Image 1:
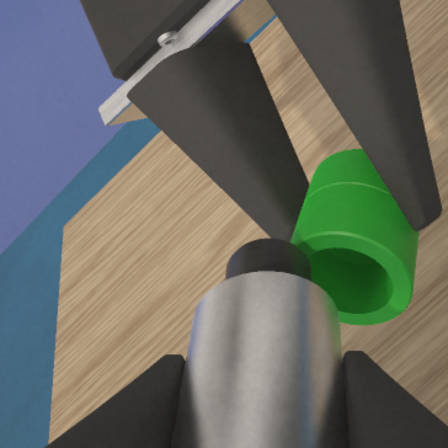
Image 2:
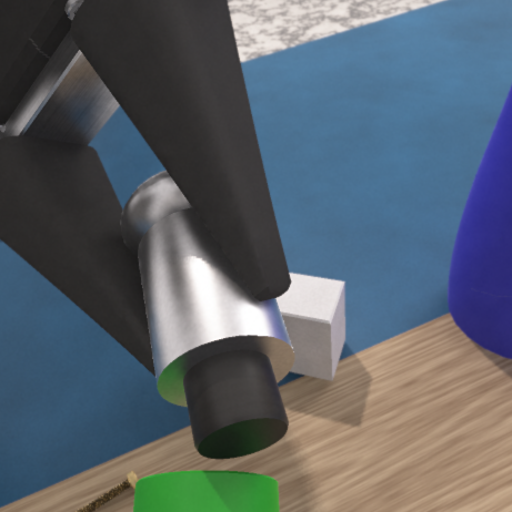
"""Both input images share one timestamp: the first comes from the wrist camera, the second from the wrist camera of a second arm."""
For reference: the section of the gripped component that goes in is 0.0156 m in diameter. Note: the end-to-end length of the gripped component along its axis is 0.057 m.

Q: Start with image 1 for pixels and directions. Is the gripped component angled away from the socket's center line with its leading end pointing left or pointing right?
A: left
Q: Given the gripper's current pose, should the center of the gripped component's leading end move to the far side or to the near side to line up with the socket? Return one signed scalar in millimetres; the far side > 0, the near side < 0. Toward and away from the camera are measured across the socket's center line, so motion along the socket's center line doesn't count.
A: +2.2
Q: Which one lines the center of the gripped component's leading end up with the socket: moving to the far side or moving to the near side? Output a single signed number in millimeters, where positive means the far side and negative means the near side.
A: +2.2
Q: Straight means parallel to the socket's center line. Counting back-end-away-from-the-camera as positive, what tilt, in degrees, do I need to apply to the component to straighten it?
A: 6 degrees
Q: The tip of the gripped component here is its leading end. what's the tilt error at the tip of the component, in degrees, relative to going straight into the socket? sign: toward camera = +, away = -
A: -6°
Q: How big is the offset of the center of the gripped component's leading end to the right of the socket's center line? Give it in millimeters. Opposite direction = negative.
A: -14.6
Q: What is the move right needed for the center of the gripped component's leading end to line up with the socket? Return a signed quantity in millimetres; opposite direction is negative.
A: +14.6
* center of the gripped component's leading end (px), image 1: x=268, y=268
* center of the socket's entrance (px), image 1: x=346, y=281
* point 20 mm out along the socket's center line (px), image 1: x=324, y=385
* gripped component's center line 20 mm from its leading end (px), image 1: x=264, y=372
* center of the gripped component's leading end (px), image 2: x=243, y=439
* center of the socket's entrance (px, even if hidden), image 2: x=207, y=482
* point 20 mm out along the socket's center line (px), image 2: x=209, y=372
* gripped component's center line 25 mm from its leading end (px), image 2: x=212, y=312
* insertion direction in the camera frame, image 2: [0.01, 0.85, -0.53]
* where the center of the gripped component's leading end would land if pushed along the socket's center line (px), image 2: x=243, y=468
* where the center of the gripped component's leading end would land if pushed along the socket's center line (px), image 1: x=275, y=250
